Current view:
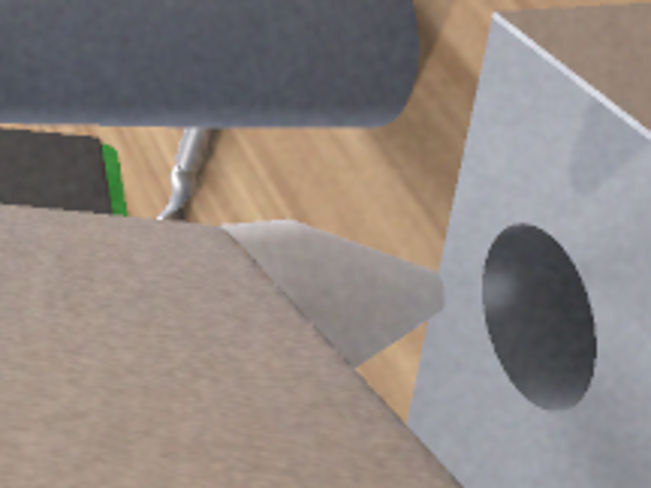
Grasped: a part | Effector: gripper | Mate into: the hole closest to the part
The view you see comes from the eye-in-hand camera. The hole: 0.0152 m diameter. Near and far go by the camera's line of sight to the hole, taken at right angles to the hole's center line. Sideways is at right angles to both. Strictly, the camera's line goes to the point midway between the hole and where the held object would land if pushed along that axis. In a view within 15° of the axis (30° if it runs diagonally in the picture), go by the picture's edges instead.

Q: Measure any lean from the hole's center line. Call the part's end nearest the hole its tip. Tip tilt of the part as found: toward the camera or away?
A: As found, the tip is tilted 5.0° toward the camera.

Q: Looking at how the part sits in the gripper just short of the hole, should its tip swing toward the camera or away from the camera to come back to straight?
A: Its tip should swing 5.0° away from the camera.

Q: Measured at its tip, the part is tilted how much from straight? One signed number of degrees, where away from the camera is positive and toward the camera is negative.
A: -5.0°

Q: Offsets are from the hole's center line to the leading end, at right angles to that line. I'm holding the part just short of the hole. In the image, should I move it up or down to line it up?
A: down

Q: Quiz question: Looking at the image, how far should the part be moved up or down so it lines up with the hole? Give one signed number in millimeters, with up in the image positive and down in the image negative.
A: -3 mm

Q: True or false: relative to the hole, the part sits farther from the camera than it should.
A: True

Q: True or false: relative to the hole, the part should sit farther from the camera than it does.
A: False

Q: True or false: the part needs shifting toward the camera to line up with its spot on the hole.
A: True
